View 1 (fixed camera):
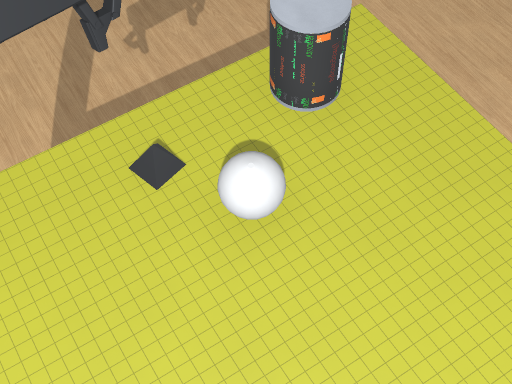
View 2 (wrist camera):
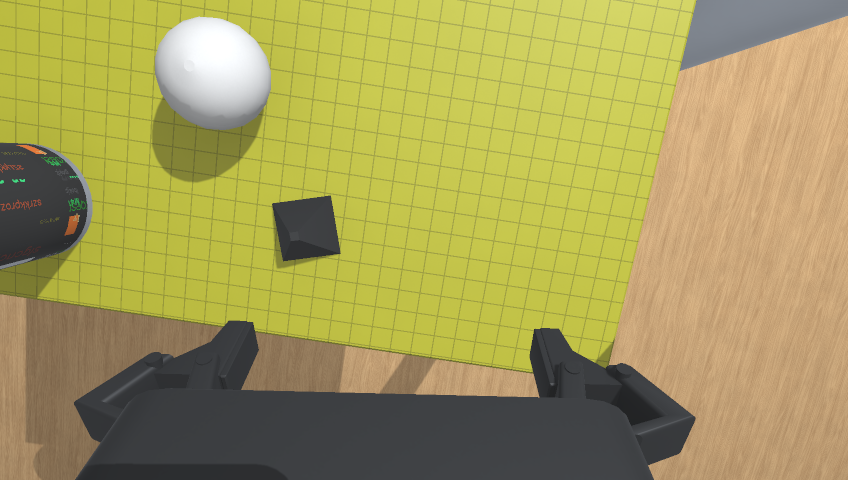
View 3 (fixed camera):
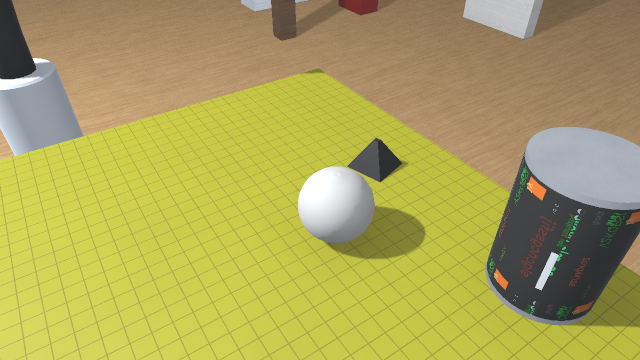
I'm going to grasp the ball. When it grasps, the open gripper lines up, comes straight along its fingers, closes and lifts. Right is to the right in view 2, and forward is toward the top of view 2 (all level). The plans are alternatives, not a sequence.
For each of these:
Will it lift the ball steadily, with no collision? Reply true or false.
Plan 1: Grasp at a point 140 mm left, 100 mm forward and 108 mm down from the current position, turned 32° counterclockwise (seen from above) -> false
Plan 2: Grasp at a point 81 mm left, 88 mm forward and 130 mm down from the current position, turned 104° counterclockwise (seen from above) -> false
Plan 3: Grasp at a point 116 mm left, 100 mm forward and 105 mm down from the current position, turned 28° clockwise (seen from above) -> false
